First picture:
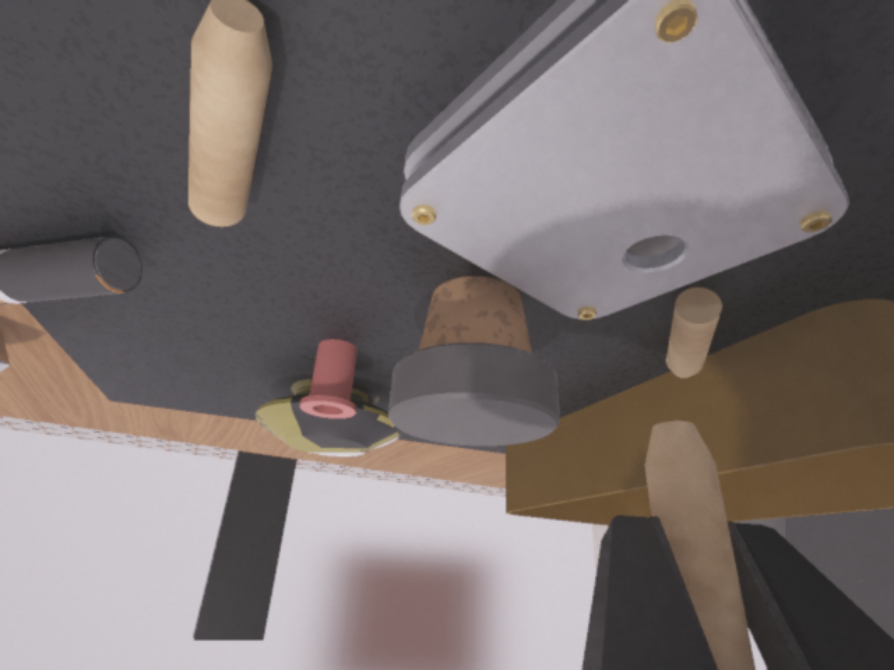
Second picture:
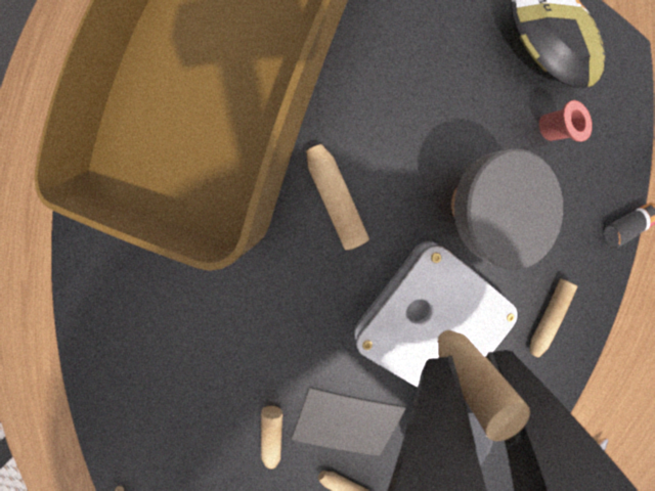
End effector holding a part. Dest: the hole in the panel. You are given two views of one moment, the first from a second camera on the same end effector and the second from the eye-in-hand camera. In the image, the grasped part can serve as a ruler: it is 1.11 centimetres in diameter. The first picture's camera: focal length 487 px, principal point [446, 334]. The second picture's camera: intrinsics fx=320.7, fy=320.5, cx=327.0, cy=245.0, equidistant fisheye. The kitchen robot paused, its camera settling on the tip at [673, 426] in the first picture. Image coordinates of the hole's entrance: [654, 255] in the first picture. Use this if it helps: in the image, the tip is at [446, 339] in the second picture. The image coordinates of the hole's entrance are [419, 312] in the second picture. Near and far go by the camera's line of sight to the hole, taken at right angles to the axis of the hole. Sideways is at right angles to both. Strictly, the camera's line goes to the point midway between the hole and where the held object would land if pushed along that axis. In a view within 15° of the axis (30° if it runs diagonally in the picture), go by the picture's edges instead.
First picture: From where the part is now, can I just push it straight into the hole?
No. Move the part 1.7 mm right and 3.7 mm closer to the camera. Then slide it straight in.

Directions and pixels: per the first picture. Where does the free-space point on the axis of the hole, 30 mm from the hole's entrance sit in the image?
[678, 395]

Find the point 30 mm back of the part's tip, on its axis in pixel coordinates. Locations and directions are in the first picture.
[704, 621]

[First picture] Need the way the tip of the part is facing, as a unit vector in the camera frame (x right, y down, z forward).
[0.05, -0.89, 0.45]

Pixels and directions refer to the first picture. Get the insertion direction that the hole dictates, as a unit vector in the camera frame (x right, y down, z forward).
[0.05, -0.89, 0.45]

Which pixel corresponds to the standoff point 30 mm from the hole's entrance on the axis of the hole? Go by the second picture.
[442, 344]

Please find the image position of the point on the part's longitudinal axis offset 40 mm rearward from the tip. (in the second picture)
[501, 413]

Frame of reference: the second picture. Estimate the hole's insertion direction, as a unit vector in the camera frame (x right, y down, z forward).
[0.00, -0.17, 0.98]

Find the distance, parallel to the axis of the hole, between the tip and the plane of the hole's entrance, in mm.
34.3 mm

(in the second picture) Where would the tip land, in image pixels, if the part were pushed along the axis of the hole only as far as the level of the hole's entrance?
[419, 303]

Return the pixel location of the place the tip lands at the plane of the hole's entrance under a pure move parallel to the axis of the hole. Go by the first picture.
[647, 266]

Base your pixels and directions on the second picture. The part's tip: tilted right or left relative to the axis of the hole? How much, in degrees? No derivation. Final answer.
0°

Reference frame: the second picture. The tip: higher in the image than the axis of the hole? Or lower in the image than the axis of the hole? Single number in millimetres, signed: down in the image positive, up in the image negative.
-4.1

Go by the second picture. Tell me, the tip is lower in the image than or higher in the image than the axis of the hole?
higher
